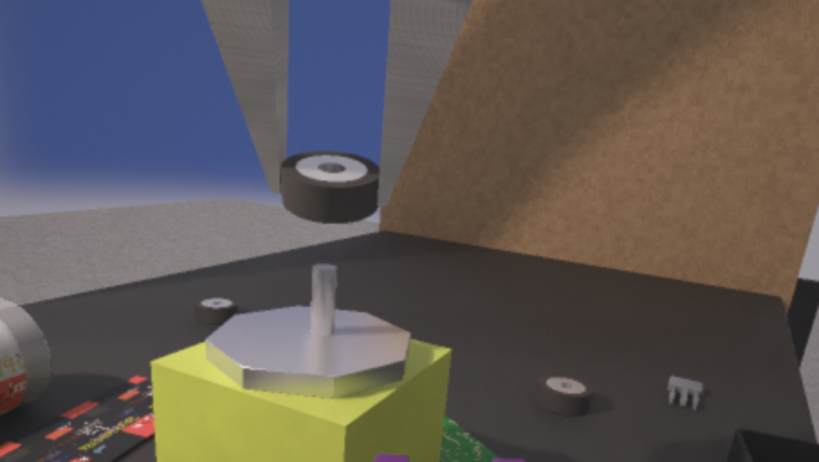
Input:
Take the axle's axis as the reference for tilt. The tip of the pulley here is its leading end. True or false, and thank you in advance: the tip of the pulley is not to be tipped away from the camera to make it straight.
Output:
True
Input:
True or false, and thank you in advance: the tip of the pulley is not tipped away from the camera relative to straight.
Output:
False
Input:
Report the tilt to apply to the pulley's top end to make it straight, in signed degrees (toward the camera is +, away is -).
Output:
-17°
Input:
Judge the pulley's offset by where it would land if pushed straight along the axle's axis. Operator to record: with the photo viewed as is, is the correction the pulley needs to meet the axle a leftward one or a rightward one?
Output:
Leftward
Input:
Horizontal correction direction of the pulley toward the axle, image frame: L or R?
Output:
L
